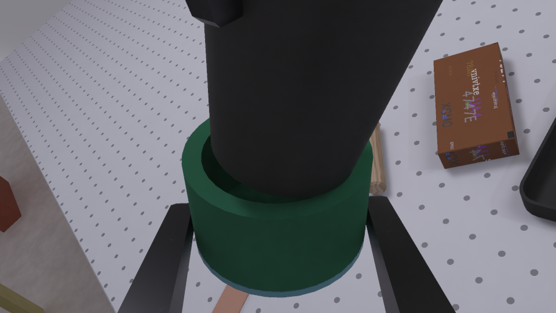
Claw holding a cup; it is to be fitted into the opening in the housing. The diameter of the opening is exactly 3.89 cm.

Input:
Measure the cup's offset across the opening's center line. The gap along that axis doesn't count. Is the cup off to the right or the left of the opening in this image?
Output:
The right
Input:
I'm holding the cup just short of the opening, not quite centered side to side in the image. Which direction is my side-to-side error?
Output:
Rightward.
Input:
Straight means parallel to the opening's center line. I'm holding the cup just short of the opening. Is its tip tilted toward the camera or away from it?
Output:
Away from the camera.
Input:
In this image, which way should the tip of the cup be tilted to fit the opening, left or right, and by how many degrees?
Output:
Right, 10 degrees
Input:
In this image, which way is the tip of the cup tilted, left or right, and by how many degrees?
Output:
Left, 10 degrees
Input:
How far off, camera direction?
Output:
2.1 mm too close to the camera.
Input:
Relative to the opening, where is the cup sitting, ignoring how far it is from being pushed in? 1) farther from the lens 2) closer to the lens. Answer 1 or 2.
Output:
2
